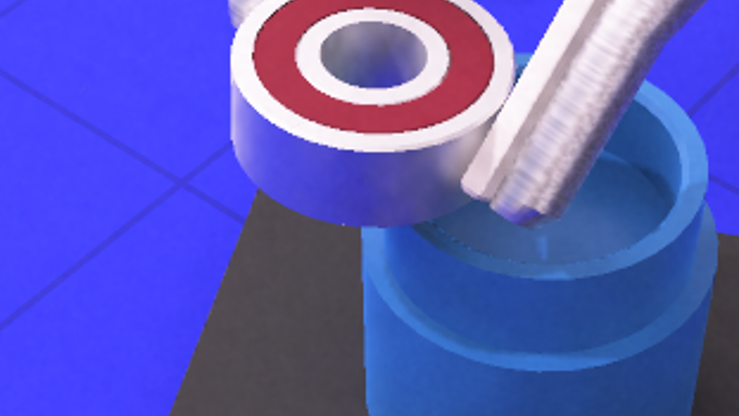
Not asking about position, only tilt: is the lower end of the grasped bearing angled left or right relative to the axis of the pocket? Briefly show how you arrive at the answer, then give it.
Lower end at [369, 132]
10 mm back along its center line: [374, 40]
If it were straight, that would be at [367, 43]
The difference has a component of 6.5 px right
At about 12.16 px/mm, that's 6.5 / 12.16 = 0.5 mm
Its upper end leans asin(0.5 / 10) = 3° that way, so its lower end points left
Final answer: Left

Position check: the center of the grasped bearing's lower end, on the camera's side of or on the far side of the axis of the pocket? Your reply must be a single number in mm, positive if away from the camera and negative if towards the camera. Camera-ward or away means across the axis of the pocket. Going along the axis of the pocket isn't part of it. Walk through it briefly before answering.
Lower end at [369, 132], pocket at [544, 159]
Gap along the axis ≈ 4.7 mm
Pushed straight in, it lands at [370, 172]
Its miss has a component of 16.0 px towards the camera
Scale that way ≈ 7.95 px/mm
Offset = 16.0 / 7.95 = 2.0 mm
Final answer: -2.0

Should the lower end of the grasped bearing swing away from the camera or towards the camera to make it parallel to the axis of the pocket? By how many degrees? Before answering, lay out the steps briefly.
Lower end at [369, 132]
10 mm back along its center line: [374, 40]
If it were straight, that would be at [367, 43]
The difference has a component of 3.6 px away from the camera
At about 8.0 px/mm, that's 3.6 / 8.0 = 0.4 mm
Its upper end leans asin(0.4 / 10) = 2° that way, so its lower end points towards the camera
Final answer: 2 deg away
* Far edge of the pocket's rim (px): [542, 68]
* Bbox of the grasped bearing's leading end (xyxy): [232, 47, 506, 226]
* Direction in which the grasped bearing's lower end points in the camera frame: [-0.02, 0.70, 0.72]
